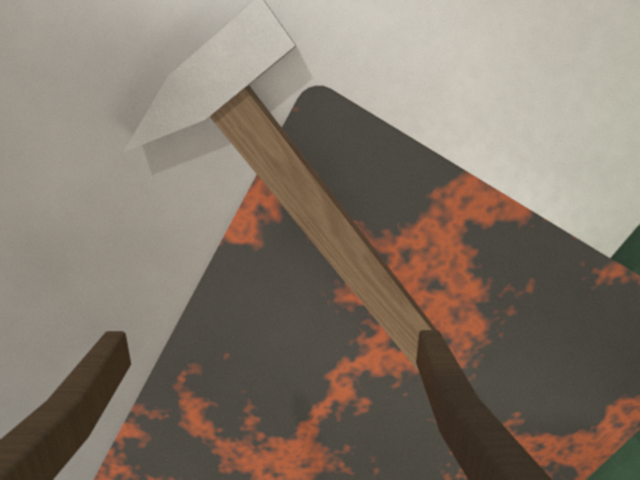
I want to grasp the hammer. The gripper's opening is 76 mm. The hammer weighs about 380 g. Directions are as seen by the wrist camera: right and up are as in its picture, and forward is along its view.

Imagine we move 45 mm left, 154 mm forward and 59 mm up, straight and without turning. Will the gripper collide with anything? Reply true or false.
true

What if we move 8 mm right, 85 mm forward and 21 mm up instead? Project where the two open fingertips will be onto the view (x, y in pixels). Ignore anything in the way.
(225, 257) and (394, 256)

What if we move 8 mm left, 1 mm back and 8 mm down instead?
(98, 382) and (389, 380)
